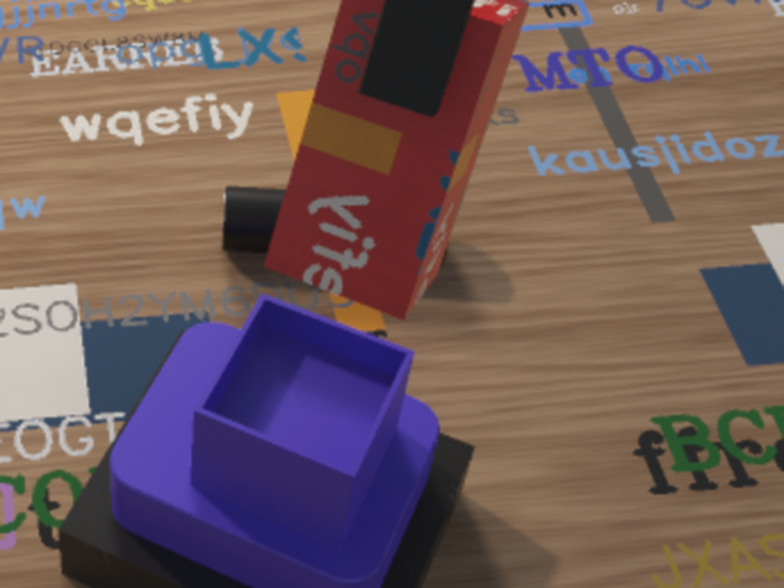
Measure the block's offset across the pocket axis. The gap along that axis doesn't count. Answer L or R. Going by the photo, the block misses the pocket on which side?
R

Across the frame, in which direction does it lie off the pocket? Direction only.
right

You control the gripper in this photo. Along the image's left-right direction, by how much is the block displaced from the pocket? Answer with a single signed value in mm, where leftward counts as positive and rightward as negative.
-6.5 mm

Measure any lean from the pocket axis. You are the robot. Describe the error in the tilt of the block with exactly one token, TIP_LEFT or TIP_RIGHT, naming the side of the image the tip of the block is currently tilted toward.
TIP_LEFT

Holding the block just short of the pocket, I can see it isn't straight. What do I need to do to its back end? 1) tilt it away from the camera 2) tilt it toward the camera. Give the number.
2
